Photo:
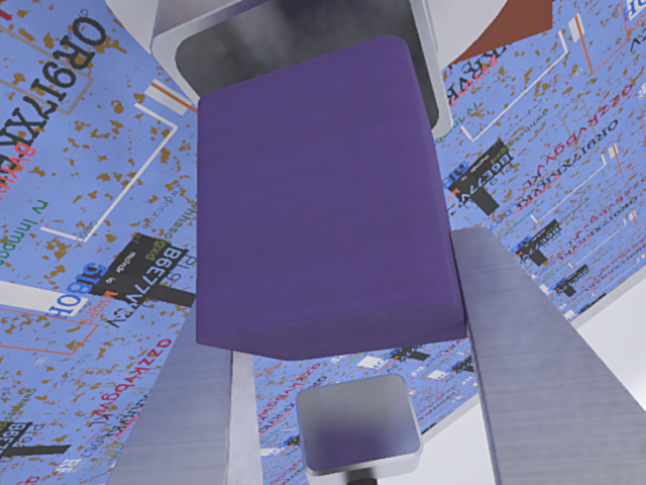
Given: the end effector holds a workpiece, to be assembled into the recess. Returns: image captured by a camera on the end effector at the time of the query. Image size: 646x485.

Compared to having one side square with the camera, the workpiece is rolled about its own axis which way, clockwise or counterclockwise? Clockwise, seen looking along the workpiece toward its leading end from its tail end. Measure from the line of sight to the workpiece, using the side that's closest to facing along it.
counterclockwise

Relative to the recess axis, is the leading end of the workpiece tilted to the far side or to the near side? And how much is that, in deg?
11° to the near side

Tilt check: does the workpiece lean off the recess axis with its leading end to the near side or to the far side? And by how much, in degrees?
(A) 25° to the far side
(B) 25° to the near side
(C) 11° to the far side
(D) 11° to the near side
D

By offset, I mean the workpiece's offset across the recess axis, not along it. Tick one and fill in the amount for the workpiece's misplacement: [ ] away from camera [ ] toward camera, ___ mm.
Away from camera, 4.1 mm

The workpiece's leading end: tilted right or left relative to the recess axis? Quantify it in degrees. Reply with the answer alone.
0°

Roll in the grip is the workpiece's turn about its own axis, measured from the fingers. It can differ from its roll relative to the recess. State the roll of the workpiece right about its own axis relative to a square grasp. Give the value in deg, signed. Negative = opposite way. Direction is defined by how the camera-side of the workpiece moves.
-5

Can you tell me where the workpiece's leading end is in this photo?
(327, 126)

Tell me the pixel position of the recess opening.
(318, 94)

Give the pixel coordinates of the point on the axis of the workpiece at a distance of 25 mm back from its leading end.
(336, 218)

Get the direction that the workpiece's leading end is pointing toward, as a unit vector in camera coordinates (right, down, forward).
[-0.08, -0.93, 0.35]

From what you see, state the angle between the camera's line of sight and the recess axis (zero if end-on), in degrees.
42

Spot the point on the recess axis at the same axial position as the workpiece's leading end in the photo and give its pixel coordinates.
(320, 114)

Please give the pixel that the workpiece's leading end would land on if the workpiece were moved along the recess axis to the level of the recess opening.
(325, 106)
